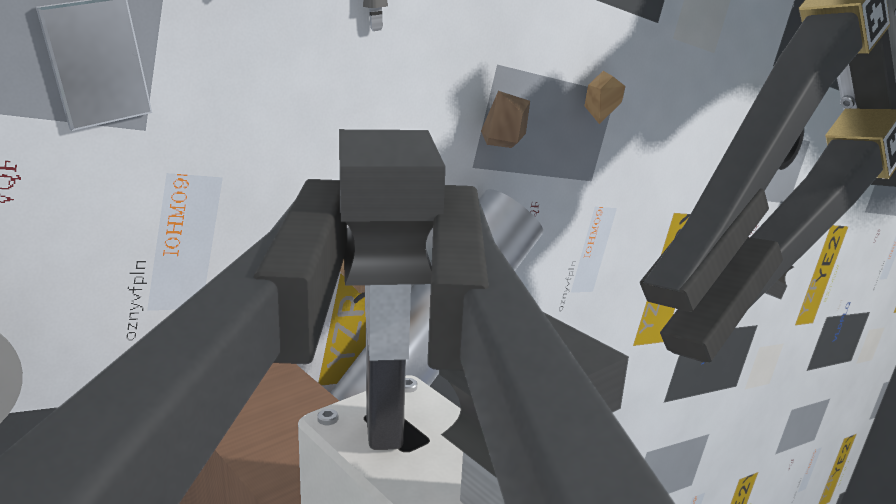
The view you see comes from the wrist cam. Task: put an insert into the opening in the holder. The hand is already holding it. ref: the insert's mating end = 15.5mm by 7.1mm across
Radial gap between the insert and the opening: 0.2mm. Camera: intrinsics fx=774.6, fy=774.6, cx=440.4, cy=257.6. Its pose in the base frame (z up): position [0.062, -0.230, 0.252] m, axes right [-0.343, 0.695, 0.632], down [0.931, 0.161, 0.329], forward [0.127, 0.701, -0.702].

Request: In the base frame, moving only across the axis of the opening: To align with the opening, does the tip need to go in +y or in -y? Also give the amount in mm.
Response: +y, 2.2 mm
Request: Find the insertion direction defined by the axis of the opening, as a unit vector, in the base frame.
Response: [0.92, 0.39, 0.00]
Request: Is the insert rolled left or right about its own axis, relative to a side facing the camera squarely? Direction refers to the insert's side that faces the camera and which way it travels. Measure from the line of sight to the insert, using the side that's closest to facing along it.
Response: Right
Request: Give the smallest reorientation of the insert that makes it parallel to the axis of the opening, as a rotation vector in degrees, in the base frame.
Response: [0, 0, 0]
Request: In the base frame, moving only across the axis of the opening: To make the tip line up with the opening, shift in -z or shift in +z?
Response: +z
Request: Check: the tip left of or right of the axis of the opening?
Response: Left
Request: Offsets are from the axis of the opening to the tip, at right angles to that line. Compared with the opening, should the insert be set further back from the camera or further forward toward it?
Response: Further back
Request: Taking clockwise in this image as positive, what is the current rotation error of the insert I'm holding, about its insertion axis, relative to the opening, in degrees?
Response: +32°
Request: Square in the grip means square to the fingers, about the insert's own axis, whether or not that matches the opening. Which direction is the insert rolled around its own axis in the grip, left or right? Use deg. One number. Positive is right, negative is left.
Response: 8
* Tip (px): (384, 427)
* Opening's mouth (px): (396, 429)
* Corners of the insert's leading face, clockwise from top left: (366, 408), (397, 406), (403, 449), (369, 450)
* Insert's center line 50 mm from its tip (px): (387, 199)
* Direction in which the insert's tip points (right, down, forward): [-0.04, 0.92, 0.39]
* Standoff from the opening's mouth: 0.8 mm
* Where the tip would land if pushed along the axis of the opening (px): (384, 430)
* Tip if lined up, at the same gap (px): (396, 426)
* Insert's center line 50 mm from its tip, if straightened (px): (387, 199)
